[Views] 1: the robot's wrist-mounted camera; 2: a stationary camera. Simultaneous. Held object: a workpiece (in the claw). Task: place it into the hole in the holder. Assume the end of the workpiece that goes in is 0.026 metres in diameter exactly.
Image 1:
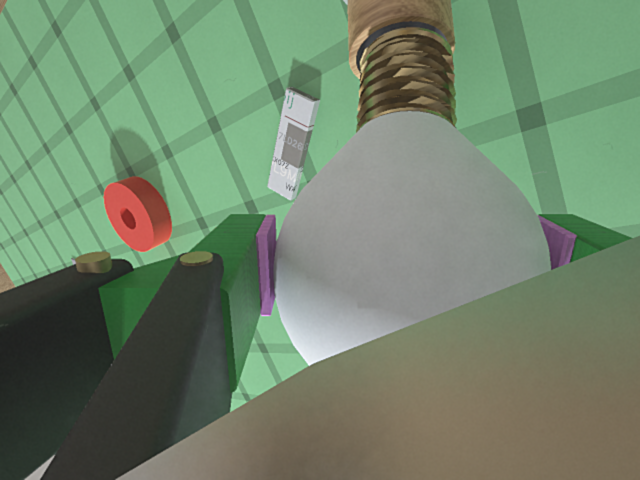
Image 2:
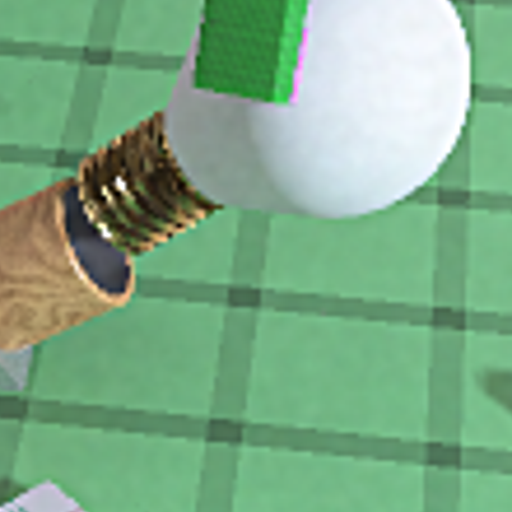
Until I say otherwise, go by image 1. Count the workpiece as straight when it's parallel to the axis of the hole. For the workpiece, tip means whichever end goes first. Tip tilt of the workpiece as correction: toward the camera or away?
As correction, the tip should be tilted 5.4° toward the camera.
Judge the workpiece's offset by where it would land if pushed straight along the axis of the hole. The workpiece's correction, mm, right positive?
-1 mm
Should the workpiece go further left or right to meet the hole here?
left
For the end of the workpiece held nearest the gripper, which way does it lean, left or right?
left
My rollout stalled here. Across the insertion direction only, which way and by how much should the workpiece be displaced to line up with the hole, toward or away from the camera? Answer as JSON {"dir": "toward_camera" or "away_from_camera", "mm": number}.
{"dir": "away_from_camera", "mm": 5}
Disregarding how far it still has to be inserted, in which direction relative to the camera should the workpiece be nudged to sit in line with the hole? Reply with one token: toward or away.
away
